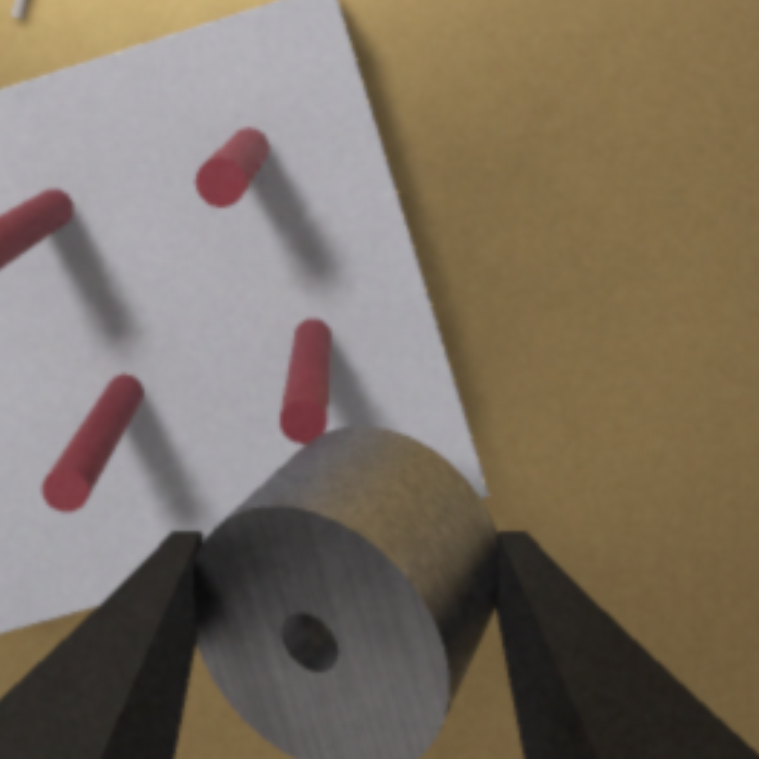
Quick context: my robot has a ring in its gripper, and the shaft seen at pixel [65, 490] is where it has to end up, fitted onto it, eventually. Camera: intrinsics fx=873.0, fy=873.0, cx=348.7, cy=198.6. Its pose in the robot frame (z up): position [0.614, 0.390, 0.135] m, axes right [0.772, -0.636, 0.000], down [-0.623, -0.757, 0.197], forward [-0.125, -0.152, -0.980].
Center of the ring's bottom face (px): x=384, y=540
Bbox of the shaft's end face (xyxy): [41, 469, 88, 512]
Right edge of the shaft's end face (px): x=88, y=496
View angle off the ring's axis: 39°
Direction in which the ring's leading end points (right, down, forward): [0.43, -0.19, 0.89]
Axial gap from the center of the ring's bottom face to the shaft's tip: 8.2 mm
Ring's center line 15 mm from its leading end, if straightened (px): x=389, y=617
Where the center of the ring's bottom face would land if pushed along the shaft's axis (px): x=381, y=506
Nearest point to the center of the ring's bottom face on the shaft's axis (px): x=45, y=523

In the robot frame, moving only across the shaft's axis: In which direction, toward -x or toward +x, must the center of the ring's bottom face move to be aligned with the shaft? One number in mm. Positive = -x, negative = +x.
32.4

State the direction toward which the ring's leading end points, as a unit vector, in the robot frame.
[0.33, -0.26, -0.91]

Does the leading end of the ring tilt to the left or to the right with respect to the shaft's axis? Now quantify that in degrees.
Right, 24°

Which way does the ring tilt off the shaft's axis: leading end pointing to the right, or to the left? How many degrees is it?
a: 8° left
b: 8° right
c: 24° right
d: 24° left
c

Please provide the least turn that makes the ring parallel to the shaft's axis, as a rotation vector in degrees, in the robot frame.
[16, 20, 0]

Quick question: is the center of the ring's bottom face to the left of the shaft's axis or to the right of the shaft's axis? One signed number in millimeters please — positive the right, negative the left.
43.1

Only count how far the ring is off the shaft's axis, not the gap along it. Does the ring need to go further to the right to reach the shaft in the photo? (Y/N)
N

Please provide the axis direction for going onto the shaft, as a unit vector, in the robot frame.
[0.00, 0.00, -1.00]

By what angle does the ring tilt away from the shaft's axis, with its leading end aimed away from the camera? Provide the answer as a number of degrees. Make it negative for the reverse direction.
-7

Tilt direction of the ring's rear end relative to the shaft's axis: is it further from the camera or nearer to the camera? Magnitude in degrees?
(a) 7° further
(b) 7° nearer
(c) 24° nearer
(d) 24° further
a
